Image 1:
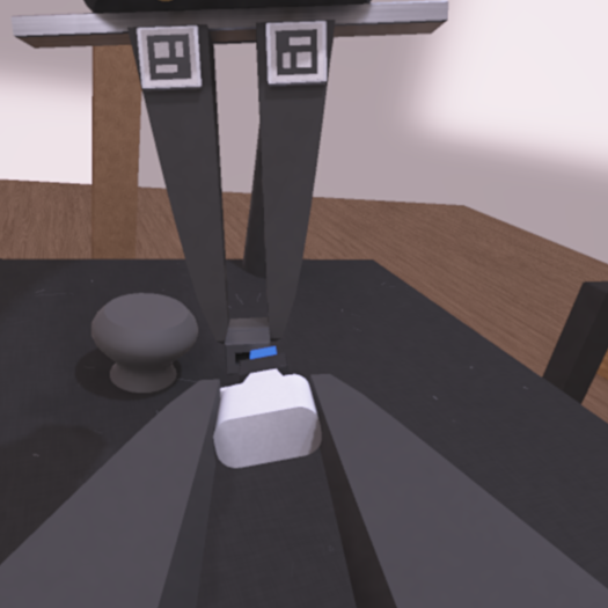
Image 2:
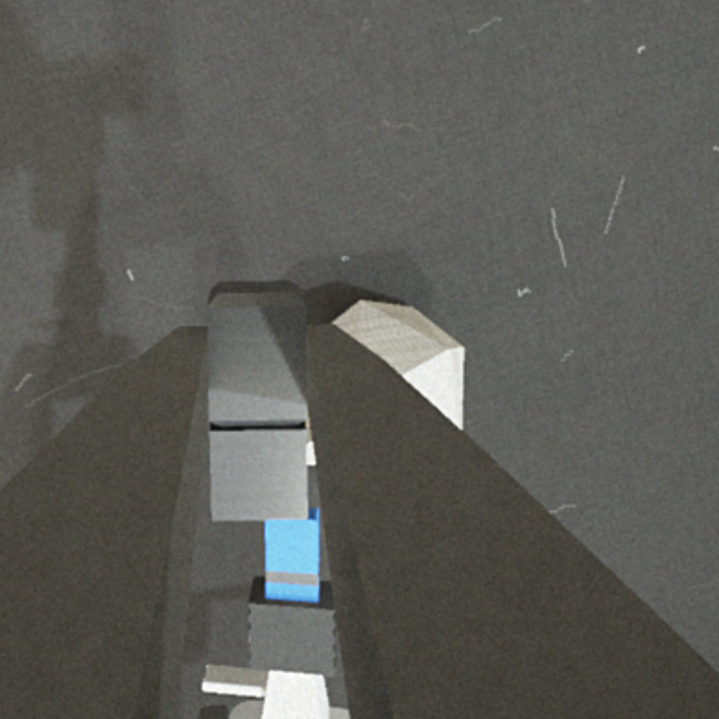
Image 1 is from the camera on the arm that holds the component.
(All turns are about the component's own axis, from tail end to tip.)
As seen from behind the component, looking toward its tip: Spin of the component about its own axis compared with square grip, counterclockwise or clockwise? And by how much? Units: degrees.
Counterclockwise, 8.1 degrees
